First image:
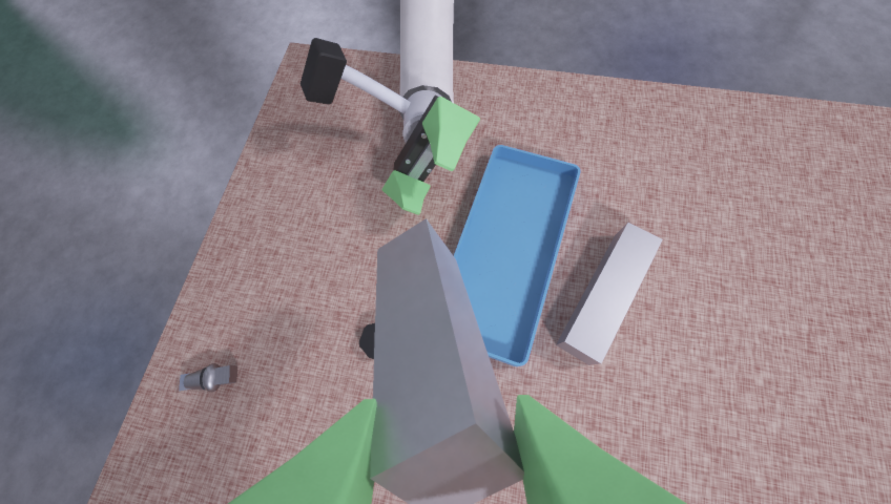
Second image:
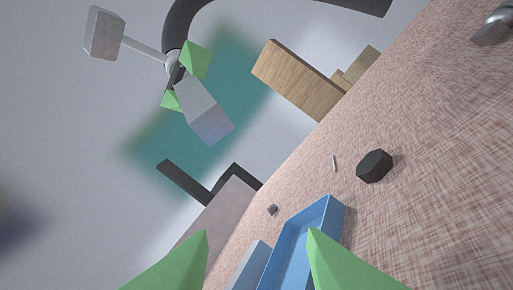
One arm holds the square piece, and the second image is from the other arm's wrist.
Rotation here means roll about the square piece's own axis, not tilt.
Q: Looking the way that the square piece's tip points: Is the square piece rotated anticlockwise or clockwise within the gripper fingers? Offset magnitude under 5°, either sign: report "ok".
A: anticlockwise
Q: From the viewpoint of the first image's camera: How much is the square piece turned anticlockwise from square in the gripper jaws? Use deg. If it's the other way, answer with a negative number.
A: +31
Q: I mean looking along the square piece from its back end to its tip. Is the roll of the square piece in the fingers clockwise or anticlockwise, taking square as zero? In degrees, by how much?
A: 31° anticlockwise
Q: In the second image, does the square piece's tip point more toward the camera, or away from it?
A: toward
